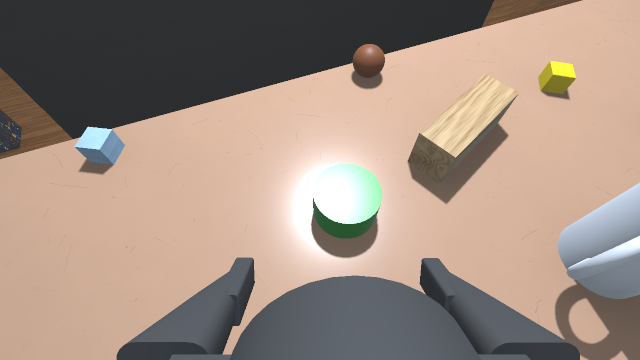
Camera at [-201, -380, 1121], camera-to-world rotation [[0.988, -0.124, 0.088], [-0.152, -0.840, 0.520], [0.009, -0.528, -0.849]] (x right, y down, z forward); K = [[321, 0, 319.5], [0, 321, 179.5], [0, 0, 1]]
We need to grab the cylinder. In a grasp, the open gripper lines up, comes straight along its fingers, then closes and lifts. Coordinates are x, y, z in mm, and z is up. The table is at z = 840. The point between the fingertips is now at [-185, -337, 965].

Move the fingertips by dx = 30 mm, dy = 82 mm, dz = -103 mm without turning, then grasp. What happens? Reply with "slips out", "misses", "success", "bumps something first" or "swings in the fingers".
success
